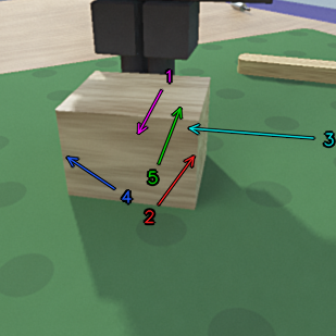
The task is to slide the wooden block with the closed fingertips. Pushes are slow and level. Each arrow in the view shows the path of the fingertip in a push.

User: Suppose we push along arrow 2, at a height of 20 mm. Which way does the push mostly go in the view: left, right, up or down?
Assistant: up

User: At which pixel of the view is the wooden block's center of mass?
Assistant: [141, 134]

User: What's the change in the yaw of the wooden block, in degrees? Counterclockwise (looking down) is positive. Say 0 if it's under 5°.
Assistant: 26
